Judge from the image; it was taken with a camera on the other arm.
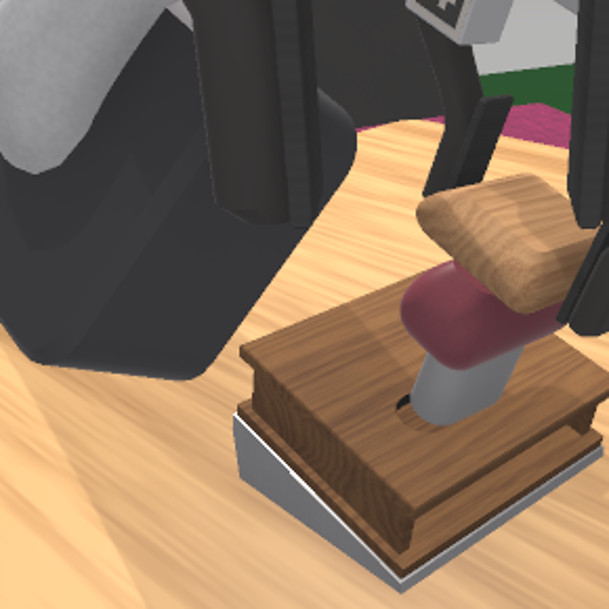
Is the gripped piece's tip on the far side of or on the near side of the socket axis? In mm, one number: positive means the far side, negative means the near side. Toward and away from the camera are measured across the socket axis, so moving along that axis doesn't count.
-1.0
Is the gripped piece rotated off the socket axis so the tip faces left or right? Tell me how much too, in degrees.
Left, 8.7°
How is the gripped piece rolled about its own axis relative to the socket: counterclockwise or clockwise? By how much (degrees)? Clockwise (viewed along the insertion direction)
0.0°
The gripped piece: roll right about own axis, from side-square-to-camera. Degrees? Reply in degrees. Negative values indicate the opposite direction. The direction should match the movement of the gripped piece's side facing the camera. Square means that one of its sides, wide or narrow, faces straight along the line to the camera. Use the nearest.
-30.1
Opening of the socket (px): [446, 400]
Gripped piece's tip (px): [455, 397]
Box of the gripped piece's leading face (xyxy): [411, 371, 497, 425]
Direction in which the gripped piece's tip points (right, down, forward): [-0.30, 0.77, 0.56]
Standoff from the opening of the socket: 2.3 mm
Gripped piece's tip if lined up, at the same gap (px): [448, 393]
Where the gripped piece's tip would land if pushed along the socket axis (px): [454, 404]
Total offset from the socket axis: 2.2 mm
